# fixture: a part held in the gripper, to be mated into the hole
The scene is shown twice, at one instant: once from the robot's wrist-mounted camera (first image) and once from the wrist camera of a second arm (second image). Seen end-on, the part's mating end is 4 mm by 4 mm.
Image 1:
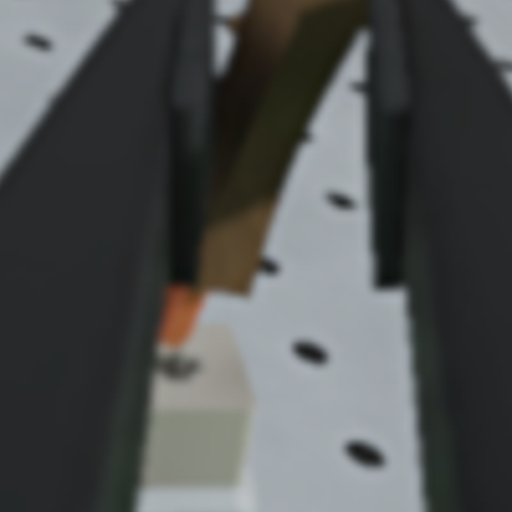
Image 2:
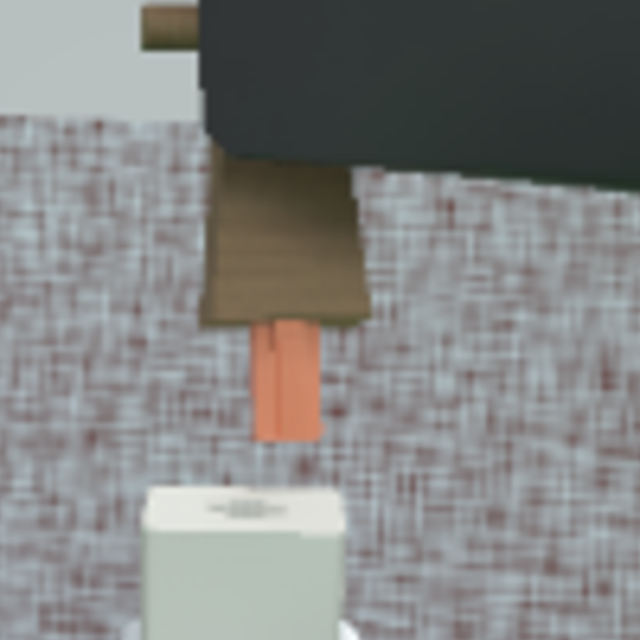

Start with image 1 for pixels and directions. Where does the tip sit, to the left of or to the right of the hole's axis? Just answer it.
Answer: left
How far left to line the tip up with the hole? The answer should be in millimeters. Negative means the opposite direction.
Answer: -1.4
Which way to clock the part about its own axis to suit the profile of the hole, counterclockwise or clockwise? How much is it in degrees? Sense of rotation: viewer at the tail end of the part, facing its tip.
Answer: 10° clockwise
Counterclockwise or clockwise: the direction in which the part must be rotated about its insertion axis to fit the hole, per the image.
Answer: clockwise
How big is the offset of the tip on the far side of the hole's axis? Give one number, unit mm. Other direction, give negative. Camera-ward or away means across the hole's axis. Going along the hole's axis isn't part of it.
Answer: -2.9
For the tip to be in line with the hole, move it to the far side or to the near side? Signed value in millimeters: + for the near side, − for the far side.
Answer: -2.9
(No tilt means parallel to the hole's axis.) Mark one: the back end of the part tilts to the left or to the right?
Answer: right
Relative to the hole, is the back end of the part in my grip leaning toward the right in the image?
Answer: Yes
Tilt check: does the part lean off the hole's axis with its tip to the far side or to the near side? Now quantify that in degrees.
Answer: 7° to the near side
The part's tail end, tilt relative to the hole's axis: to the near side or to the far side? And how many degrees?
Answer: 7° to the far side
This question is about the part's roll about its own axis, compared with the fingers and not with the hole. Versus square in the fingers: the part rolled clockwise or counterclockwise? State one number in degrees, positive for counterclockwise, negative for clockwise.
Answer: 25
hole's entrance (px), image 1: (174, 364)
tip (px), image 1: (163, 333)
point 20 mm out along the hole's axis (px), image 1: (208, 159)
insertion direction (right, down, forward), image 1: [-0.16, 0.94, 0.31]
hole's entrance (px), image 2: (244, 508)
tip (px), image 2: (287, 439)
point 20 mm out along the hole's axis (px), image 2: (252, 184)
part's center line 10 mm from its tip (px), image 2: (282, 276)
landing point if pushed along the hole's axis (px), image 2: (285, 517)
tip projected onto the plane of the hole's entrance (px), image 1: (155, 382)
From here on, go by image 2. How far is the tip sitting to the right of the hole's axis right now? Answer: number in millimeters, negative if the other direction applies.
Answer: 2.5
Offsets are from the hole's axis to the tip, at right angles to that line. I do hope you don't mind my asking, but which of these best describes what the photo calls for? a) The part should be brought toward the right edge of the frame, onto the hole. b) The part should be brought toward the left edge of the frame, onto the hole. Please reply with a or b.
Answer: b
